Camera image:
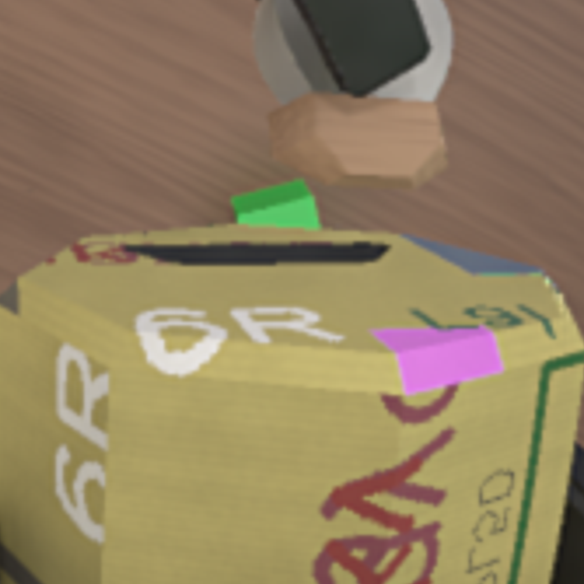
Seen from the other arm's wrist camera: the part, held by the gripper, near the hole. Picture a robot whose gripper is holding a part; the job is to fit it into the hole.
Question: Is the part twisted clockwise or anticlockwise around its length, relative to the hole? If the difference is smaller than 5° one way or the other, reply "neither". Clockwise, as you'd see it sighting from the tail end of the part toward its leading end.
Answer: neither

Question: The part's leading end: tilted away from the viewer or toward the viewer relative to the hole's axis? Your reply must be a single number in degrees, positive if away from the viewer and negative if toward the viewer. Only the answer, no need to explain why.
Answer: -33.7

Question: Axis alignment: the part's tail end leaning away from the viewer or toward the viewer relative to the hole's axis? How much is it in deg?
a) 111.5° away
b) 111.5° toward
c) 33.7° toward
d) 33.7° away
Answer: d

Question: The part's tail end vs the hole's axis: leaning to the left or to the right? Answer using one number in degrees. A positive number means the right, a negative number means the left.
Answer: -8.6

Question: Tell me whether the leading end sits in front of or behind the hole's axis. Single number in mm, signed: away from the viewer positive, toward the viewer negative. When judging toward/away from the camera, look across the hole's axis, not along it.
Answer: 30.1

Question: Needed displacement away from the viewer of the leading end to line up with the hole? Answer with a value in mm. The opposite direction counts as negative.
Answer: -30.1

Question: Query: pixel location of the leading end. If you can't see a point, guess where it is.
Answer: (375, 181)

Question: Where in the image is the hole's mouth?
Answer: (267, 253)

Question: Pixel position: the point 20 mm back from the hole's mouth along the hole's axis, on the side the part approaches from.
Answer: (274, 20)

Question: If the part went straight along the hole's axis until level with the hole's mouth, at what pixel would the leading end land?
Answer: (374, 204)

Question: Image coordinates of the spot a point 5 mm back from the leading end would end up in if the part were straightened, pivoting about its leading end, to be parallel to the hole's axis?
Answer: (377, 137)
